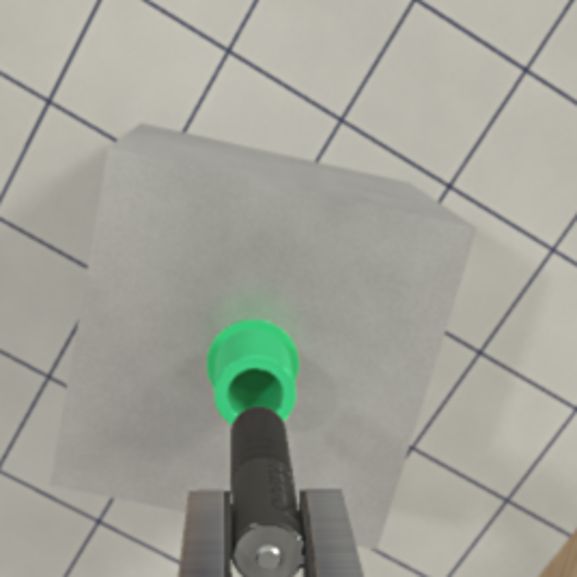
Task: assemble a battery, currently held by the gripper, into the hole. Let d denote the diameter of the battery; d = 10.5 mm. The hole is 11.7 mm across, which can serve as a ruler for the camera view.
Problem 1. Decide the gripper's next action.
It's lined up and straight, so slide it straight in.
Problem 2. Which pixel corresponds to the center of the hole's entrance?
(255, 395)
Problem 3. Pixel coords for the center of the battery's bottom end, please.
(258, 431)
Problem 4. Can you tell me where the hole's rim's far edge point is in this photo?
(257, 421)
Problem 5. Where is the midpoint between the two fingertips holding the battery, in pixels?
(264, 512)
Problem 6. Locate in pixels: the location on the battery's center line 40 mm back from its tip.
(267, 540)
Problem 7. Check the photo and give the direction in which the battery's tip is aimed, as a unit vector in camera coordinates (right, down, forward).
[0.01, -0.31, 0.95]
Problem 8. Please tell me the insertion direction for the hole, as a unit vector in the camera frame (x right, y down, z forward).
[0.01, -0.32, 0.95]
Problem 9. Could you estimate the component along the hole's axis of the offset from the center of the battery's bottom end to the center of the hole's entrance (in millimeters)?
18.5 mm
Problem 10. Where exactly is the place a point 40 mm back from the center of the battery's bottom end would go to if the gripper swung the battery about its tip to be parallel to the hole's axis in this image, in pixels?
(267, 541)
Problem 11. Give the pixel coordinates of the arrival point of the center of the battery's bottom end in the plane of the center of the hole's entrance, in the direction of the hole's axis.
(255, 396)
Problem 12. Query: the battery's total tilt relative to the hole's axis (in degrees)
0°
